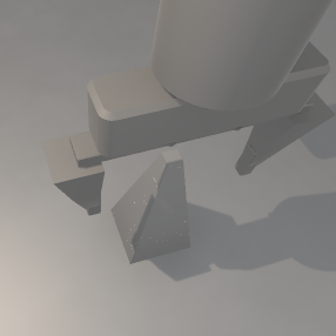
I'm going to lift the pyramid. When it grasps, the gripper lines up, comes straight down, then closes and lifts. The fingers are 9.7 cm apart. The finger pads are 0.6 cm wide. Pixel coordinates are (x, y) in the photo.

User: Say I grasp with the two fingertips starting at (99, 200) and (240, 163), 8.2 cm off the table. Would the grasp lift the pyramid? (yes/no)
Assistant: yes
